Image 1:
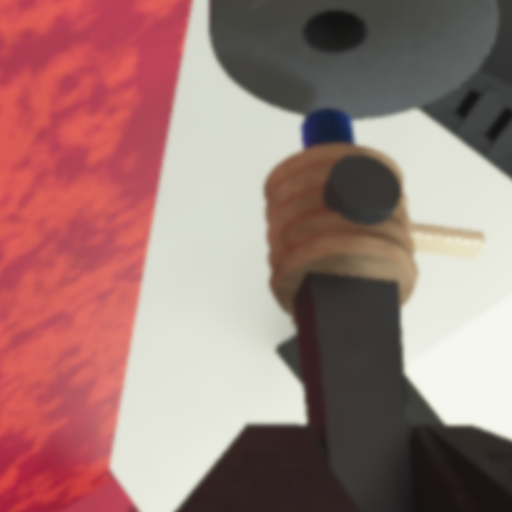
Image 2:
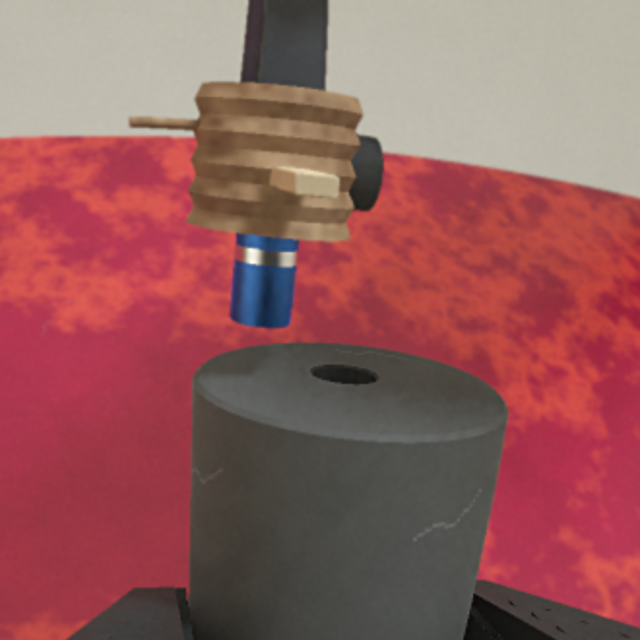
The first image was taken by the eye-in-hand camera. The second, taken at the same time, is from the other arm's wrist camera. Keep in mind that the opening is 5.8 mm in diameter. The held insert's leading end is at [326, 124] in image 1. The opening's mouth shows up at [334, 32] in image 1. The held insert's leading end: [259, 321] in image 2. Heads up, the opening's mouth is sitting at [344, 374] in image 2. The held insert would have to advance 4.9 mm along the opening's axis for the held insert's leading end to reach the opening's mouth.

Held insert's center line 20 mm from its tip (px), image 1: [345, 298]
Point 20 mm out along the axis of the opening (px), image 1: [350, 207]
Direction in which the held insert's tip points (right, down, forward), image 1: [-0.01, -0.91, 0.41]
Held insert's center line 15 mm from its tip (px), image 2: [276, 142]
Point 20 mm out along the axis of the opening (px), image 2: [358, 146]
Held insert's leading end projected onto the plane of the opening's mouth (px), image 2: [257, 376]
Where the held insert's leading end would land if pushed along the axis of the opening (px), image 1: [323, 86]

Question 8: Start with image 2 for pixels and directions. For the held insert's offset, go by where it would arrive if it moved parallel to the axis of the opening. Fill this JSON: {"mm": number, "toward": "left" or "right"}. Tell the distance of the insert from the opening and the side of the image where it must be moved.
{"mm": 7.5, "toward": "right"}

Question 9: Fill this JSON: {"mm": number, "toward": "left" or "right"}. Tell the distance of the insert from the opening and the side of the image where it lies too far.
{"mm": 7.5, "toward": "left"}

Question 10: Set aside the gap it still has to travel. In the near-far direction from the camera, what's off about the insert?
It's too near the camera.

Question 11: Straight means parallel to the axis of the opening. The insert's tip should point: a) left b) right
b

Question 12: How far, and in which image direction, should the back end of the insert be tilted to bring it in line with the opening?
3° to the left

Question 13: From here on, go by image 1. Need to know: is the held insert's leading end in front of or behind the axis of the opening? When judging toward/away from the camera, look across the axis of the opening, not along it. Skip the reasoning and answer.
Behind

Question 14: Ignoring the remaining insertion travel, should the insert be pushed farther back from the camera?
No.

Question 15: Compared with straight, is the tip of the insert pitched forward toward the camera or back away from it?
The tip is pitched back away from the camera.

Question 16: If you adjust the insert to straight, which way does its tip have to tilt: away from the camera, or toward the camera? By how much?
Toward the camera, 3 degrees
